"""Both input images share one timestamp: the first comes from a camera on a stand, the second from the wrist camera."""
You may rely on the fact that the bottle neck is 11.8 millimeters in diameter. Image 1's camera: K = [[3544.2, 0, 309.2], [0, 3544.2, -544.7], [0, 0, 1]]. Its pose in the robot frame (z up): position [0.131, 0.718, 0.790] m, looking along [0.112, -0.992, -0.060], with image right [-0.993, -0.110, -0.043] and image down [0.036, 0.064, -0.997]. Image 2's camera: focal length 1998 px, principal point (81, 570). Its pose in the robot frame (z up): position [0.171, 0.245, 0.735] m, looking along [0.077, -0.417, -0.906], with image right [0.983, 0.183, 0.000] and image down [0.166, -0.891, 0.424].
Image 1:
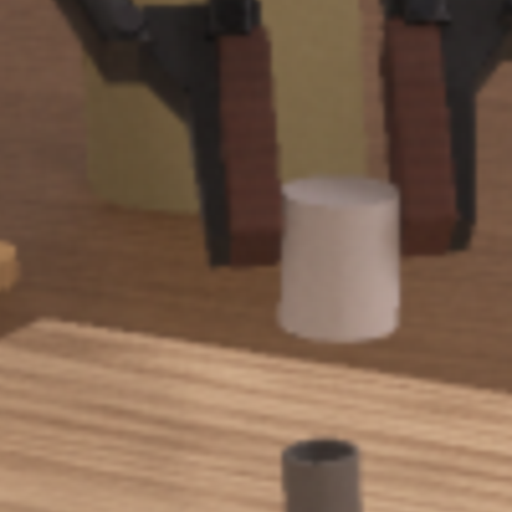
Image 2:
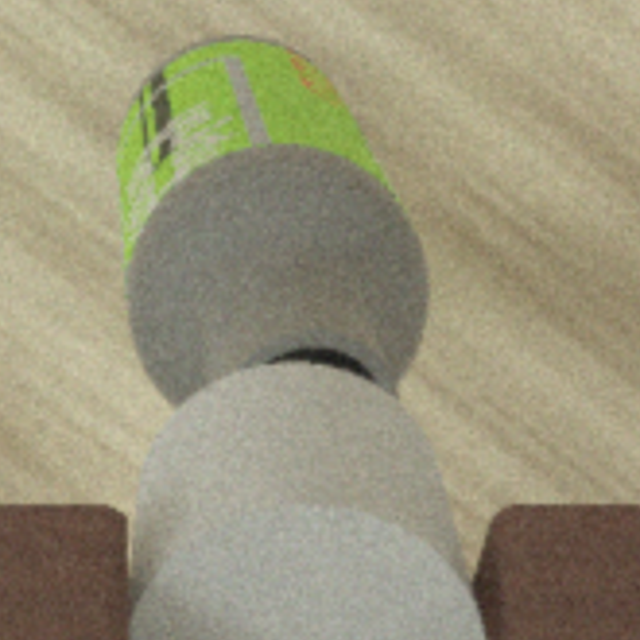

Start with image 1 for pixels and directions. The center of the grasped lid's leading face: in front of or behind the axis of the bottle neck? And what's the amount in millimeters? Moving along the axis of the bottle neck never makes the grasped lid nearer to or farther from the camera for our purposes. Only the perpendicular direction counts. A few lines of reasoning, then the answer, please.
Image 1: leading end at (338, 325), bottle neck at (320, 450)
Image 2: leading end at (288, 505), bottle neck at (311, 415)
Let g be the gap along the axis, d the offset away from image 1's camera, and s the offset to the right in image 1
s ≈ 3.5 mm
In image 1 it looks 17.9 mm out along the axis: 0.94 g + 0.33 d = 17.9
In image 2 it looks 4.6 mm out along the axis: 0.37 g + 0.86 d - 0.34 s = 4.6
Solving: g = 19.6 mm, d = -1.7 mm
Answer: In front, 1.7 mm
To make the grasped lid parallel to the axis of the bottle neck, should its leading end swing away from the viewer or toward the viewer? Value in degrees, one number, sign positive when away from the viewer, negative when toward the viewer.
0
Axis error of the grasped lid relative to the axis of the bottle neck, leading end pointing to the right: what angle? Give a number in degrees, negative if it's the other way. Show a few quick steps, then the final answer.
Leading end at (338, 325)
20 mm back along its center line: (340, 192)
If it were straight, that would be at (333, 192)
The difference has a component of 7.8 px to the right
At about 6.74 px/mm, that's 7.8 / 6.74 = 1.2 mm
Its tail end leans asin(1.2 / 20) = 3° that way, so its leading end points to the left
Answer: -3
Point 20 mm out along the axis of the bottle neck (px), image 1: (314, 319)
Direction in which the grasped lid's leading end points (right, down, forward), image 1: [-0.01, 1.00, 0.05]
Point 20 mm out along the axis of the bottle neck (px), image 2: (347, 539)
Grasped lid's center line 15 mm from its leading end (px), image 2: (299, 623)
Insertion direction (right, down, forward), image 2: [0.00, -0.42, 0.91]
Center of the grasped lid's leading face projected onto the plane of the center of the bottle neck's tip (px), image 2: (261, 389)
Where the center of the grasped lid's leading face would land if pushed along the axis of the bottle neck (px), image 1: (344, 453)
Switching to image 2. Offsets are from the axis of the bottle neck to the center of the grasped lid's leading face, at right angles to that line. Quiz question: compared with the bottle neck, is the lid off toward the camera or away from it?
Toward it
